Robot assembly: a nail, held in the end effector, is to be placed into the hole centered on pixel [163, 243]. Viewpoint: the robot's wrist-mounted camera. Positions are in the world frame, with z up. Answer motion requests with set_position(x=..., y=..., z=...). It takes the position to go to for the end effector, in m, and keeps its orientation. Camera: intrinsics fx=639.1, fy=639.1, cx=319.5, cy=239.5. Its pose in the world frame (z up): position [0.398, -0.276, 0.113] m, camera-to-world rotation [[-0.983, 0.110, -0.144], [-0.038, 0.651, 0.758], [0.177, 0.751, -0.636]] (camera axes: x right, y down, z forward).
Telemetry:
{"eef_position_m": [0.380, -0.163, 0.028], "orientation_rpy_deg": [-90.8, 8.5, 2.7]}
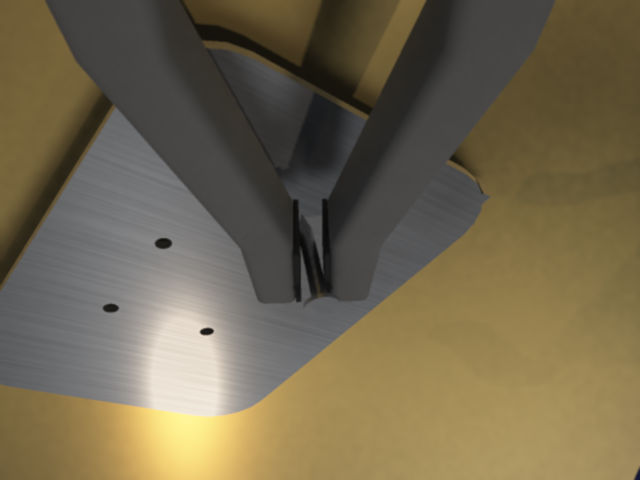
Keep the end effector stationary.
set_position(x=0.380, y=-0.163, z=0.028)
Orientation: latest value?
[-90.8, 8.5, 2.7]
